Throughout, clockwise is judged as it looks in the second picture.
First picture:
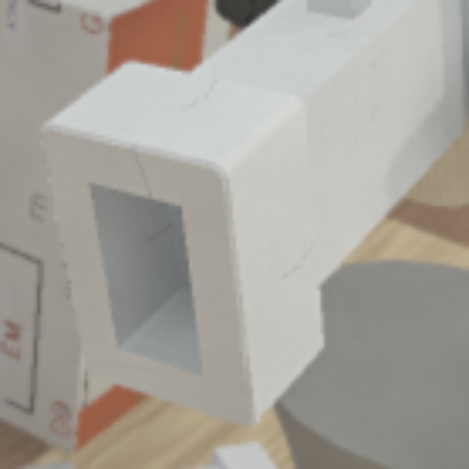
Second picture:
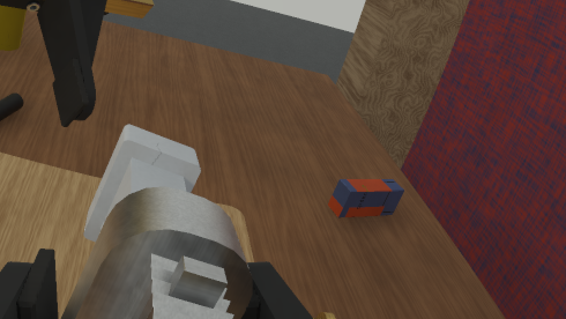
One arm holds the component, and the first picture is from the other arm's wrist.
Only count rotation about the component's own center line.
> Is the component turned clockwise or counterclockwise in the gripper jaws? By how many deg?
22° clockwise
